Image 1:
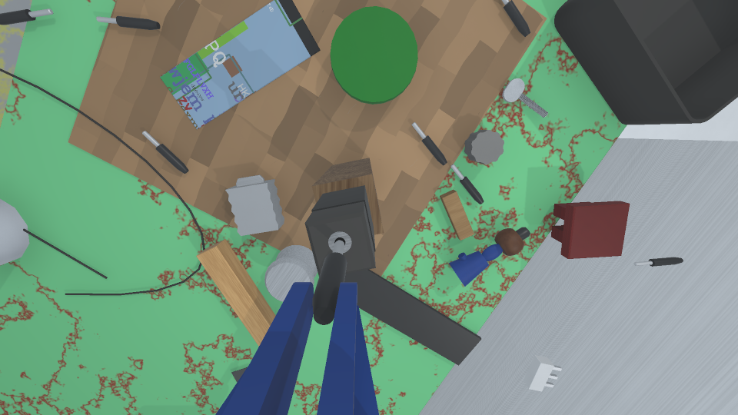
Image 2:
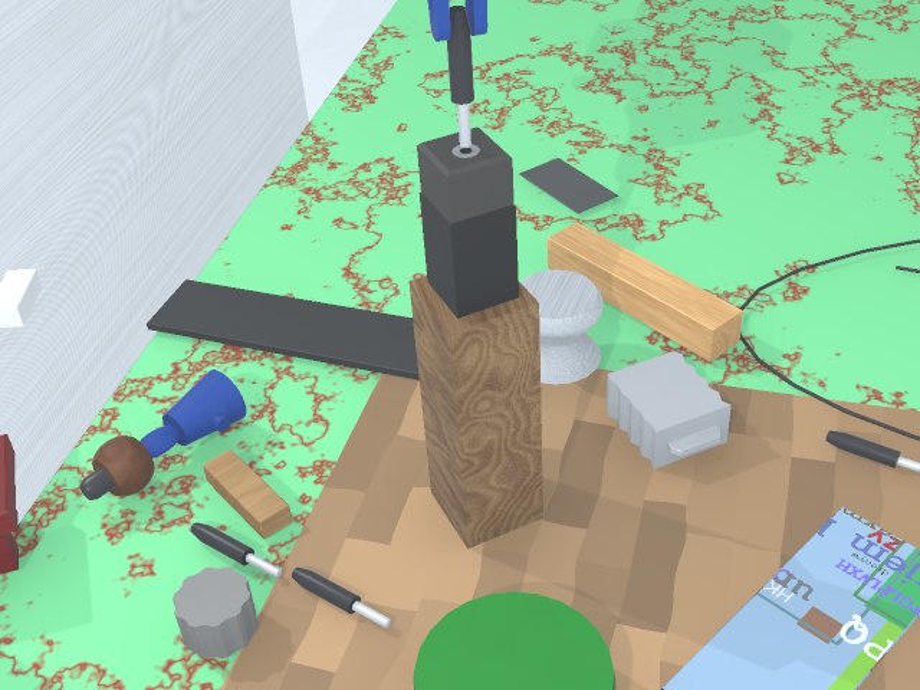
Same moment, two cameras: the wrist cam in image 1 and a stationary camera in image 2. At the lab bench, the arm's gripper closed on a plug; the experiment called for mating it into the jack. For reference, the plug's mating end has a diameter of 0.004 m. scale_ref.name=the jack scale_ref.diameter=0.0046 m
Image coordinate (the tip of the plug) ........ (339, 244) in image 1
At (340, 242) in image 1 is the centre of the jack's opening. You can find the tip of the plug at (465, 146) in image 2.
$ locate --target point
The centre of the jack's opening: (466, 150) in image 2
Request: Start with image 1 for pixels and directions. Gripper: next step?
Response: It's lined up and straight, so guide it straight in.
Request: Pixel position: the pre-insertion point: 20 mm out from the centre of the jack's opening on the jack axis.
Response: (335, 262)
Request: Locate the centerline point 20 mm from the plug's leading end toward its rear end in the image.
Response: (335, 265)
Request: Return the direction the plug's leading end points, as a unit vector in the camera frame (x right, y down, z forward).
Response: [-0.03, -0.26, 0.97]
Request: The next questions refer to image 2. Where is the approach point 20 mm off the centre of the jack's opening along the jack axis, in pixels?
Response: (462, 98)
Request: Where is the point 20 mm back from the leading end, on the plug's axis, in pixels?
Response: (462, 93)
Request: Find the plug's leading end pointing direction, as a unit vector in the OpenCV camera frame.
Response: [0.06, 0.78, 0.62]
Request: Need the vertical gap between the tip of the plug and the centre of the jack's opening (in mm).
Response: 1.7
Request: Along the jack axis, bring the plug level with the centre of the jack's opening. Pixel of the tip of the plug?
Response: (465, 150)
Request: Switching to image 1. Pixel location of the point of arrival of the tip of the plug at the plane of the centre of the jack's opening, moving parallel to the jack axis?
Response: (340, 242)
